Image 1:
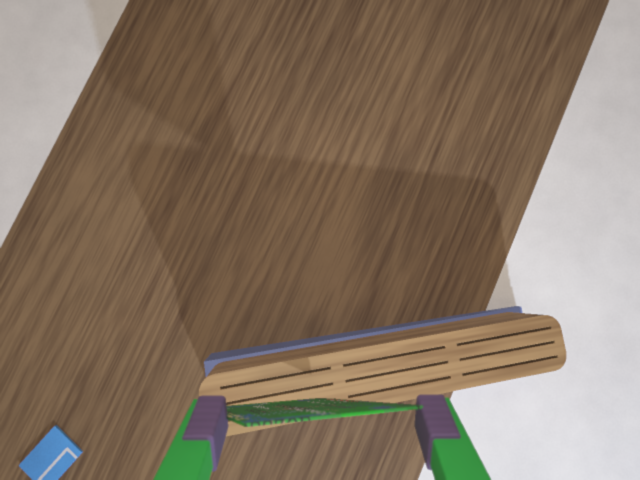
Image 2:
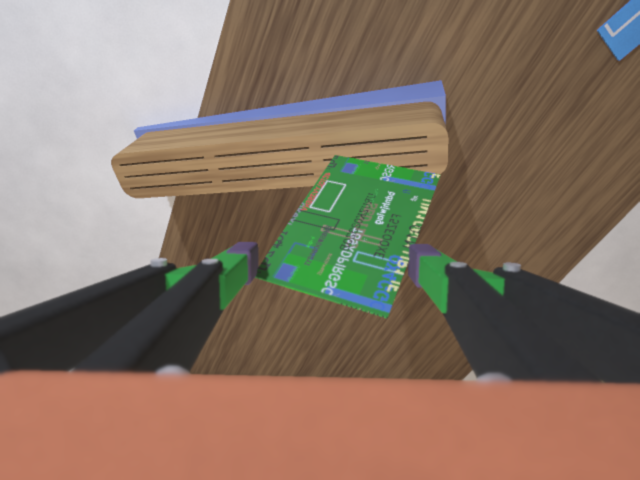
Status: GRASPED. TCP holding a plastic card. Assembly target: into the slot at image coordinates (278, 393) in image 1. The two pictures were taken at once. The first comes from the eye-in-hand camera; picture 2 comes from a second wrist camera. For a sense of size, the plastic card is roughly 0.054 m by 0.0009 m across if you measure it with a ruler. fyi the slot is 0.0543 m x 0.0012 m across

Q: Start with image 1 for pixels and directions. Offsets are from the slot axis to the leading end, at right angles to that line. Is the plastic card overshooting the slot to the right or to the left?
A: left

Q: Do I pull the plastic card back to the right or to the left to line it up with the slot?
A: right

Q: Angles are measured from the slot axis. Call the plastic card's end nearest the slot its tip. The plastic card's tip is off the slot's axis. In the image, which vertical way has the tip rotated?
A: Down

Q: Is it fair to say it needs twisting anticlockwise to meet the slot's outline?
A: Yes

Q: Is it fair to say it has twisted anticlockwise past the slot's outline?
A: No

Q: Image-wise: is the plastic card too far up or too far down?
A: Too far down

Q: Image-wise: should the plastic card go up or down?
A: Up

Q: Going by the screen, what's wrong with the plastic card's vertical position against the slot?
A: It's low

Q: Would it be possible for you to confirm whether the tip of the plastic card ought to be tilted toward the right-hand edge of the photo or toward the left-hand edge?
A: It ought to be tilted toward the right-hand edge.
